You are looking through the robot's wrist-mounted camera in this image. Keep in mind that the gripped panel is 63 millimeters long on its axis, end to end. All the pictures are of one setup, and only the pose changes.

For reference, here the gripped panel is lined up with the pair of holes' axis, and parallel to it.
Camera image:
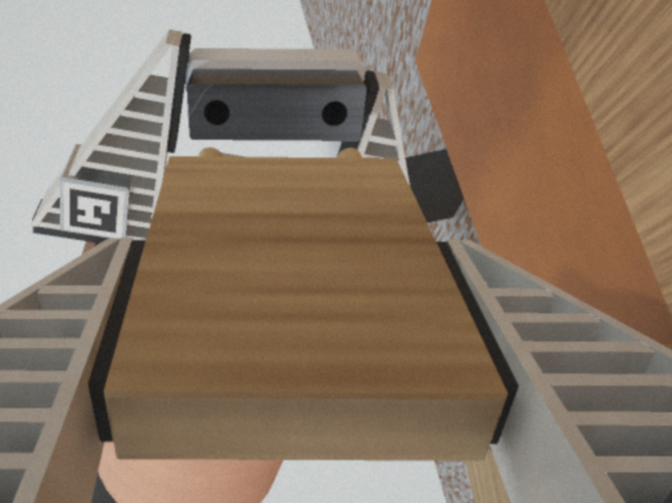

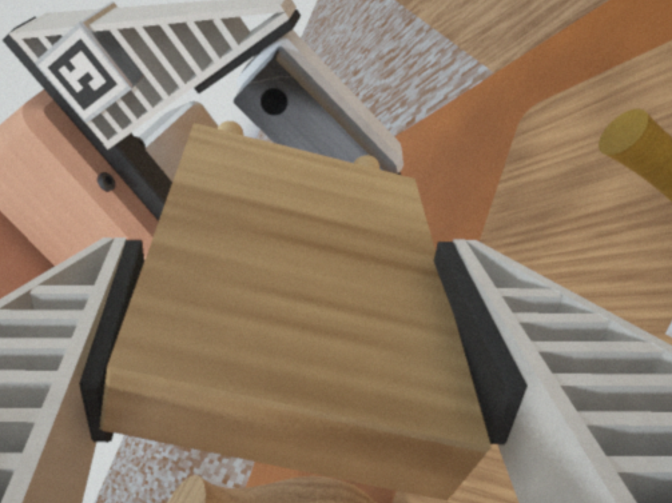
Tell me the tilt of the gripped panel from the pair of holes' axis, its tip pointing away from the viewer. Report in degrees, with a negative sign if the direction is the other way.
-4
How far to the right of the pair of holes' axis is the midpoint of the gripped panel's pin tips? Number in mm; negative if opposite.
-3
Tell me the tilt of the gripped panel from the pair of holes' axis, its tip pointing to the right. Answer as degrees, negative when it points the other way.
-5
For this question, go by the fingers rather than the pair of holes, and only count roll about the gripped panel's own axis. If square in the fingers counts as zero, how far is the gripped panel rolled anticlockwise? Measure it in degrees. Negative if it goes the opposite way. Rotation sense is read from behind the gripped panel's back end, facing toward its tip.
-13
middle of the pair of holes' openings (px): (317, 145)
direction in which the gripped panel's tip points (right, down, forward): [0.07, -0.62, 0.79]

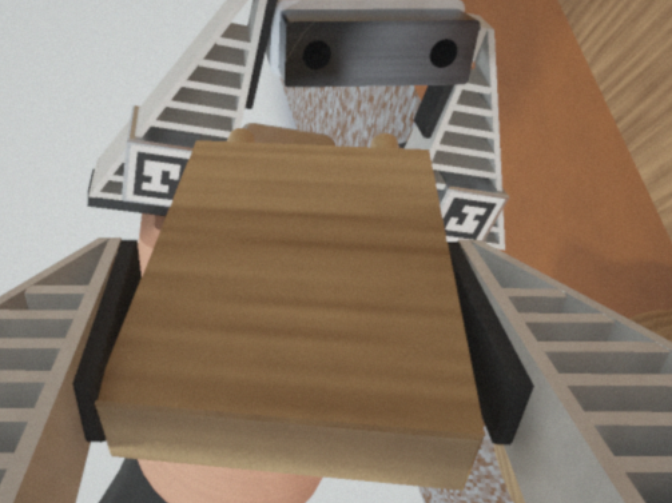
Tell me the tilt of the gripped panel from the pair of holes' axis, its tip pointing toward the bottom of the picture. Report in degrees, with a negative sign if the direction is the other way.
-6
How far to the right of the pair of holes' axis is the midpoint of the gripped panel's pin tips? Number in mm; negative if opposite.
-16
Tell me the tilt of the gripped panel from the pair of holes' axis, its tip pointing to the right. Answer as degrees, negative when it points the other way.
+11
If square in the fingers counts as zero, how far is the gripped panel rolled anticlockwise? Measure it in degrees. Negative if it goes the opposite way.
+2
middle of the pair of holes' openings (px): (380, 54)
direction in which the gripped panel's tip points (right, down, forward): [0.12, -0.65, 0.75]

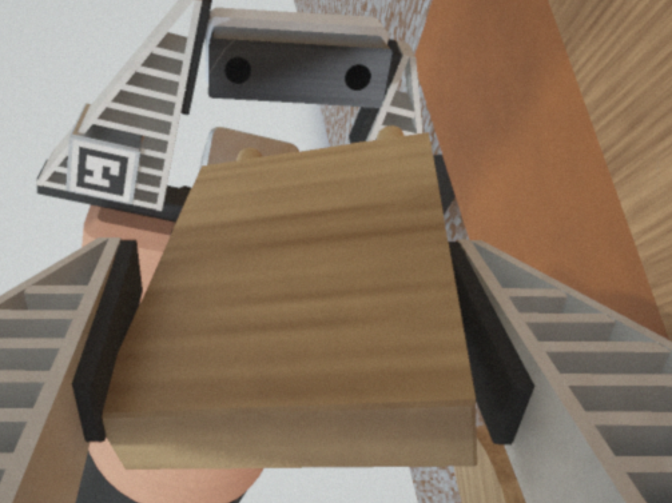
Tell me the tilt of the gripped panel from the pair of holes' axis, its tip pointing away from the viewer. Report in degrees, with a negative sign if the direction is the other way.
-2
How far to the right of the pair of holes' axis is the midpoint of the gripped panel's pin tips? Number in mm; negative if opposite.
+1
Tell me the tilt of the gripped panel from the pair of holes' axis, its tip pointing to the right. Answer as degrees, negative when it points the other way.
+9
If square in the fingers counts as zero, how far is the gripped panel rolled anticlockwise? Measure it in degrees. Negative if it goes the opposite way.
+14
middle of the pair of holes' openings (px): (298, 74)
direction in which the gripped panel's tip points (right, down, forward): [0.15, -0.62, 0.77]

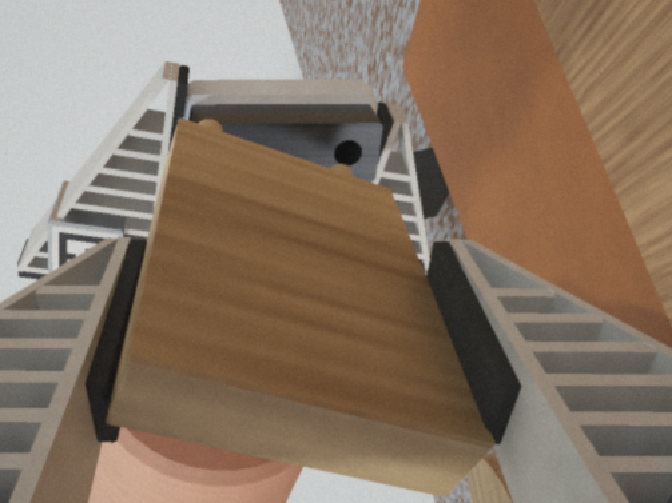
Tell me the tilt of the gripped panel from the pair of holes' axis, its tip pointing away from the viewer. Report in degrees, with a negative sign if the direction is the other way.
-2
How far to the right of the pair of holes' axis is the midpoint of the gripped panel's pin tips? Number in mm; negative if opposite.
-2
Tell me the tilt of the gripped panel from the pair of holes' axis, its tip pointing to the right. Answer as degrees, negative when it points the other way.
+1
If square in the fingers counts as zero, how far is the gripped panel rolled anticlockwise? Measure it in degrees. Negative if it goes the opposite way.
-20
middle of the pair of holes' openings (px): (284, 153)
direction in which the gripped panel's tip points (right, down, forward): [-0.02, -0.60, 0.80]

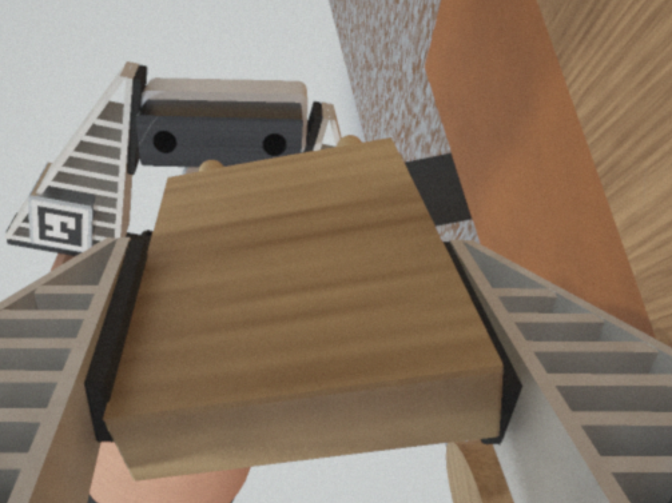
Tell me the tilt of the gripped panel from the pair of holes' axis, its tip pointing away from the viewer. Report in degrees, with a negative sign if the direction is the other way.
+1
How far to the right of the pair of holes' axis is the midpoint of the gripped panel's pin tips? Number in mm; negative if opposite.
+13
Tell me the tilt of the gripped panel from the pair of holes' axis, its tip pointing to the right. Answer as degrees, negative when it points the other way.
-2
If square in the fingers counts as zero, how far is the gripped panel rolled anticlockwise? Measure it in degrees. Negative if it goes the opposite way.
+11
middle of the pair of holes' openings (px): (219, 143)
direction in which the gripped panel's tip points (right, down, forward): [0.00, -0.57, 0.82]

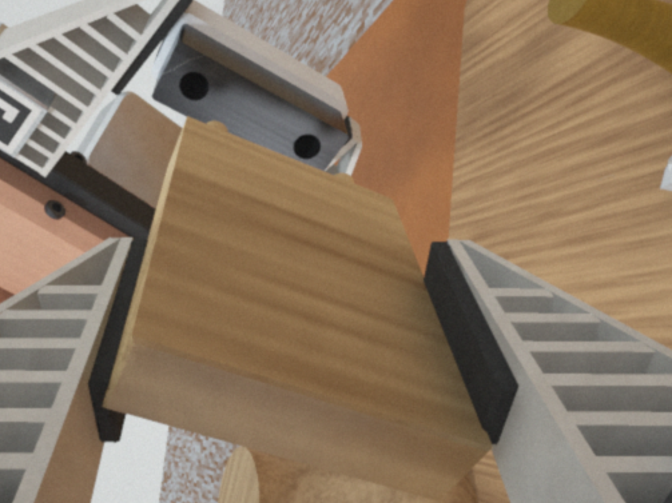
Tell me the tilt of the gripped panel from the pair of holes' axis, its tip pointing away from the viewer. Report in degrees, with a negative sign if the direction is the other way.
+4
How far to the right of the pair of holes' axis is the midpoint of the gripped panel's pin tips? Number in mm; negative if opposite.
+5
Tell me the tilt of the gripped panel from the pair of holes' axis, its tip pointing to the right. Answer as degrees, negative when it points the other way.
0
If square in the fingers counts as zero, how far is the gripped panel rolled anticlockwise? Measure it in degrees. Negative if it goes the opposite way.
-23
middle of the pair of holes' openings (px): (252, 117)
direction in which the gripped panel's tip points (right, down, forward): [0.00, -0.57, 0.82]

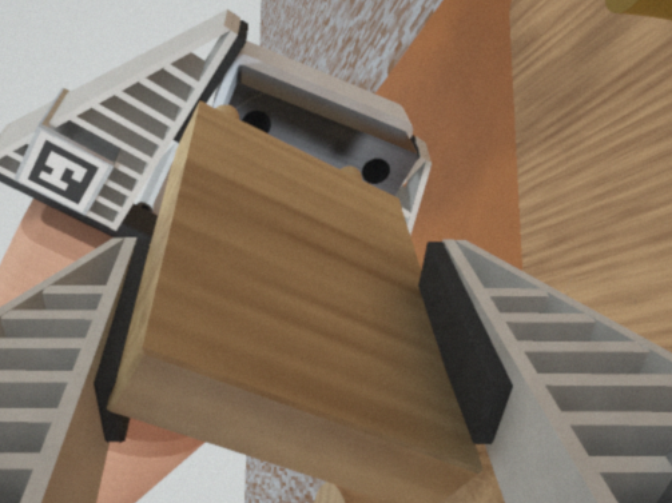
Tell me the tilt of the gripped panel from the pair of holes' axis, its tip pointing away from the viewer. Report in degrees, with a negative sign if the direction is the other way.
-2
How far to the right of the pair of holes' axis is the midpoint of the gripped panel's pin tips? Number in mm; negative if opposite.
-5
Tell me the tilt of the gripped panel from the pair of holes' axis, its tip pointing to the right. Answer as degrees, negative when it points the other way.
+1
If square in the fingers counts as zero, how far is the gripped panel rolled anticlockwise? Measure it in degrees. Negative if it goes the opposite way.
-27
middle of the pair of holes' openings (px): (317, 148)
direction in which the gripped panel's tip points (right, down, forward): [0.03, -0.62, 0.78]
